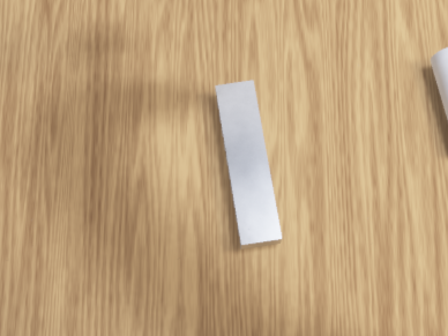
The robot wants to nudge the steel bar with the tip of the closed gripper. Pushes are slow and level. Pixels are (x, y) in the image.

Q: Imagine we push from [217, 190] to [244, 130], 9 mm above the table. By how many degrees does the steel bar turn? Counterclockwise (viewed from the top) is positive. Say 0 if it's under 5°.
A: -14
